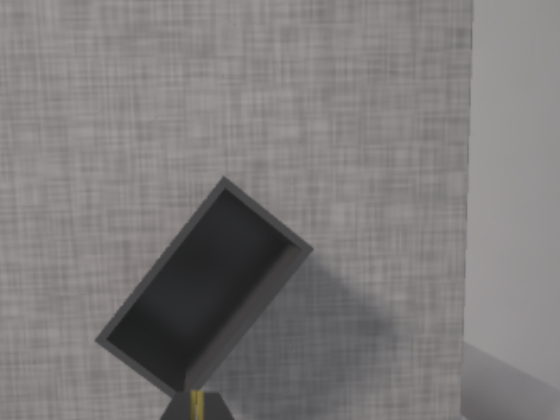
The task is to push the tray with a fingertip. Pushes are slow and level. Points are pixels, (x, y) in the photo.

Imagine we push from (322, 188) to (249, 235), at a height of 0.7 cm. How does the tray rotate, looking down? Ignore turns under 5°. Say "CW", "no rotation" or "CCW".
no rotation
